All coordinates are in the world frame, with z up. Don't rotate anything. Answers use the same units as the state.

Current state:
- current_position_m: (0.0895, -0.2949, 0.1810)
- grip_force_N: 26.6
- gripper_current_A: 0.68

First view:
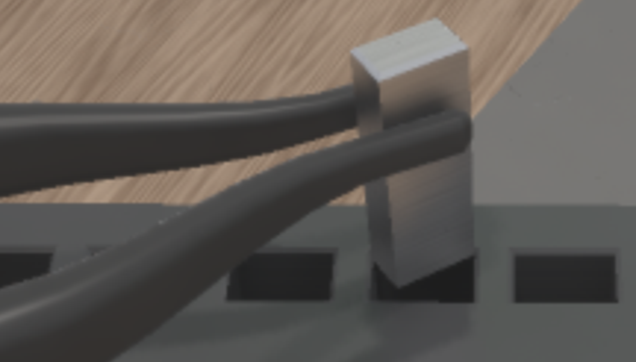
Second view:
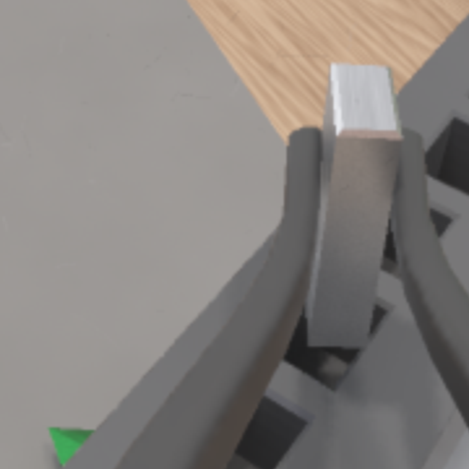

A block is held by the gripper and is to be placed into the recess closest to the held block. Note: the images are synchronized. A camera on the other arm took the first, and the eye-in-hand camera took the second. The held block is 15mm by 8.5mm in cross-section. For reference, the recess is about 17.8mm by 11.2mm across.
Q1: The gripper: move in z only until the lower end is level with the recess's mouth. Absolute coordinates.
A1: (0.0895, -0.2949, 0.1776)

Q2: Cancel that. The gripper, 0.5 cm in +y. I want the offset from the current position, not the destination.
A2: (0.0000, 0.0050, 0.0000)

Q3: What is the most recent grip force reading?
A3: 26.6 N
